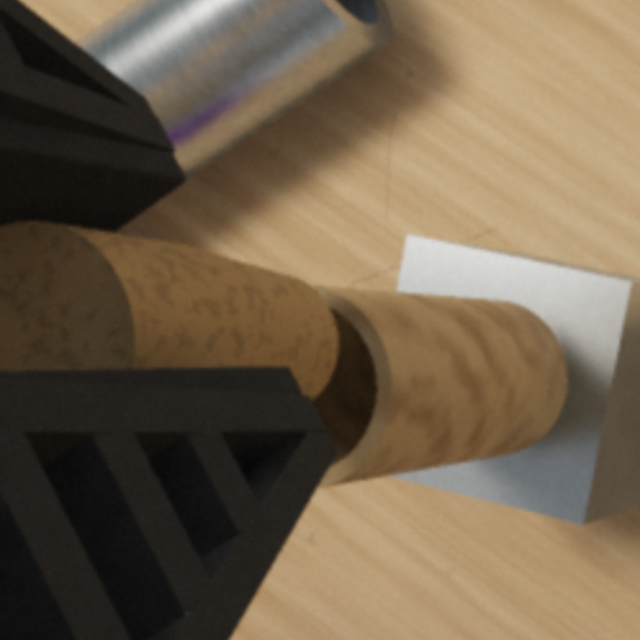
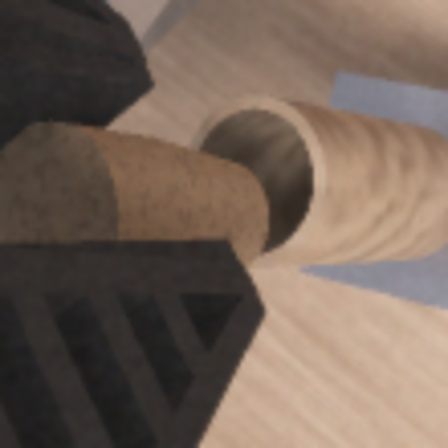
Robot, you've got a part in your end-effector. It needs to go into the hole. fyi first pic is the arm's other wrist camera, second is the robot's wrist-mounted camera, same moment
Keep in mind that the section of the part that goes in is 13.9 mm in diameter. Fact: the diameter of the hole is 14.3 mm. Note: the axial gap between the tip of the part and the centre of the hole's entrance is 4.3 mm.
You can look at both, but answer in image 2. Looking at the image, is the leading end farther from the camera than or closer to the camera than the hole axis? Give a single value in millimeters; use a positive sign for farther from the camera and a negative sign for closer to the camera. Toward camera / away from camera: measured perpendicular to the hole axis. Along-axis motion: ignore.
+0.6
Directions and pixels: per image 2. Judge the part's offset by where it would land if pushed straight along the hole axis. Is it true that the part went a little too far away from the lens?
Yes
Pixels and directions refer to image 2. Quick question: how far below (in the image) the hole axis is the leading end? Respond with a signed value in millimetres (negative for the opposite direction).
+3.6
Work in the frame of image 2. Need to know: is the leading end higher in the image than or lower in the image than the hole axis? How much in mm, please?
3.6 mm lower
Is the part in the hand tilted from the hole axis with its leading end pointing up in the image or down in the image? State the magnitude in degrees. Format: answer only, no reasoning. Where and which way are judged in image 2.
0.0 deg
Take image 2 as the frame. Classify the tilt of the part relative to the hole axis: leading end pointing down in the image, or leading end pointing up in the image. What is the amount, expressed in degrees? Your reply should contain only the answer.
0.0 deg
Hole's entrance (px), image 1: [298, 387]
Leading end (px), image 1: [274, 343]
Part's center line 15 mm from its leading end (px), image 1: [142, 342]
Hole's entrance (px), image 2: [251, 182]
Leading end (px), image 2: [220, 218]
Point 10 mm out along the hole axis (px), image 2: [193, 178]
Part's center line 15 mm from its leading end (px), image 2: [123, 217]
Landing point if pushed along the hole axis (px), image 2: [244, 218]
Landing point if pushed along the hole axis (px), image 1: [306, 343]
